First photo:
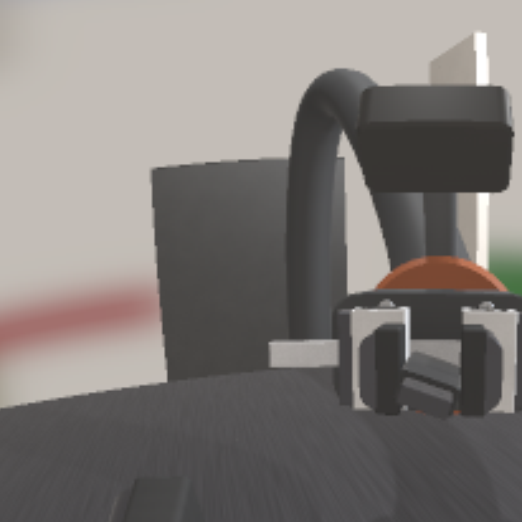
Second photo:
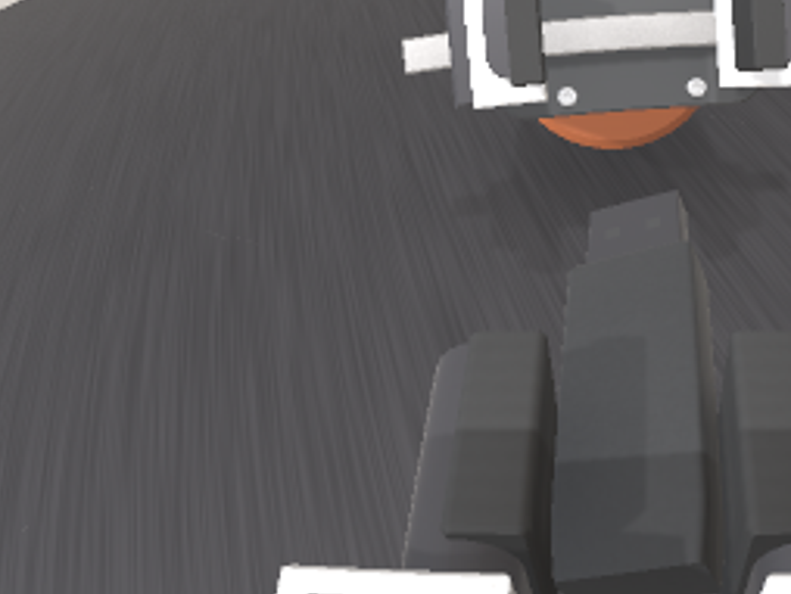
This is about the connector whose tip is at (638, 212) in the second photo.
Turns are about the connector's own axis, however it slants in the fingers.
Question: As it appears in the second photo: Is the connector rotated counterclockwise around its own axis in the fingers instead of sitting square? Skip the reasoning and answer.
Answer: Yes
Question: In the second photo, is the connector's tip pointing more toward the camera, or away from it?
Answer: Away
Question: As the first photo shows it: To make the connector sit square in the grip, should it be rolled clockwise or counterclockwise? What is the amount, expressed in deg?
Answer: Counterclockwise, 19°
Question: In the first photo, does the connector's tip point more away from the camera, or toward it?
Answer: Toward
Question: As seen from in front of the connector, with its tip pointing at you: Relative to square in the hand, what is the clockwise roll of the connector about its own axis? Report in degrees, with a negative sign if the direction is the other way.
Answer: 19
